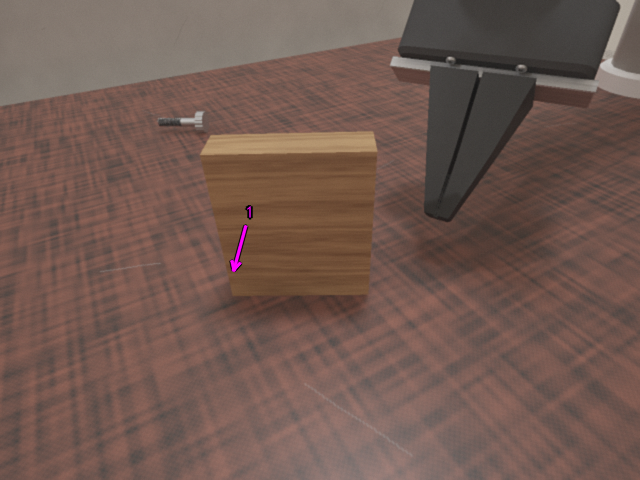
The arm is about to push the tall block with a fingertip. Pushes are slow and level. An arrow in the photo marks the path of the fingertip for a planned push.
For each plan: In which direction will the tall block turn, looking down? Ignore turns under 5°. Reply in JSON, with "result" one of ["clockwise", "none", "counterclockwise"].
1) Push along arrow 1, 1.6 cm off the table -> {"result": "counterclockwise"}
